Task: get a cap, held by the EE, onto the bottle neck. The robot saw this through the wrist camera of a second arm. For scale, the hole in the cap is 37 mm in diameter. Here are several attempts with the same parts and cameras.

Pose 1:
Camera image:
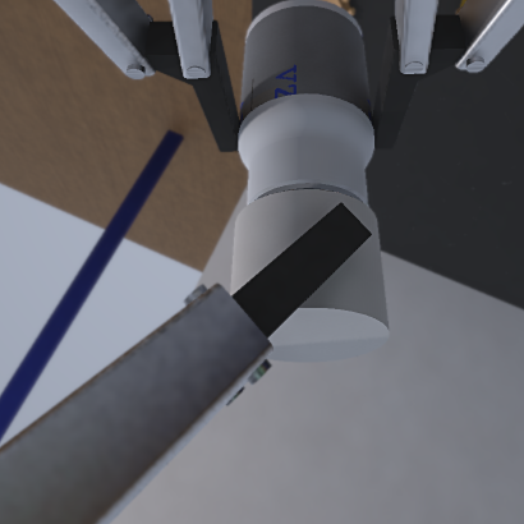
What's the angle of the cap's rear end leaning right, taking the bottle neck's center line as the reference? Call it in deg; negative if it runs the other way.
0
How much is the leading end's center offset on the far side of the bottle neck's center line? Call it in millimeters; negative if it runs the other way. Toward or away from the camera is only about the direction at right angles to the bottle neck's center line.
0
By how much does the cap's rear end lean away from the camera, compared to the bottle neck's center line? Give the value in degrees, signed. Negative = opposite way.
0

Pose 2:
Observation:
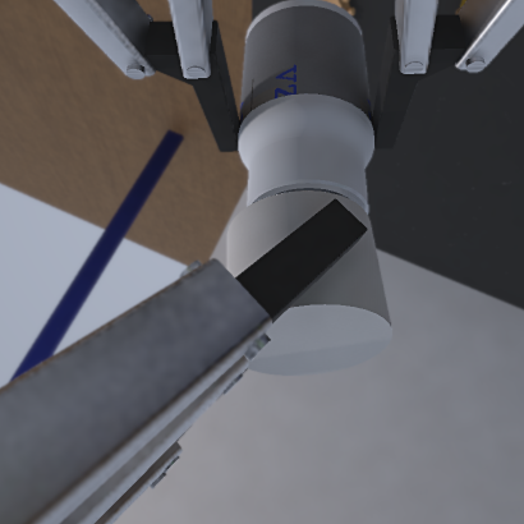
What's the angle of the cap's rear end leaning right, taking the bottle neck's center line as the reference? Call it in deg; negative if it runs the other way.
4
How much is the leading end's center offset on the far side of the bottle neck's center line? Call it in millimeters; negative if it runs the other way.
-1
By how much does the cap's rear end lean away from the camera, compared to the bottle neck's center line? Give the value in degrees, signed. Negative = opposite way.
-5

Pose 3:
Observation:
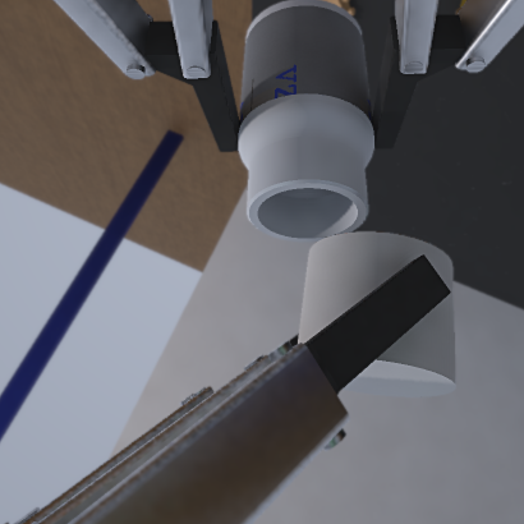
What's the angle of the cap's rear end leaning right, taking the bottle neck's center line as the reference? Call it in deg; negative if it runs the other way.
-8
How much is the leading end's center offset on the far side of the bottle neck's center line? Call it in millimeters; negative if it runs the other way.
8
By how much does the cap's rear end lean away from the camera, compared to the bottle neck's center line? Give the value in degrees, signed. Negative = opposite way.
3
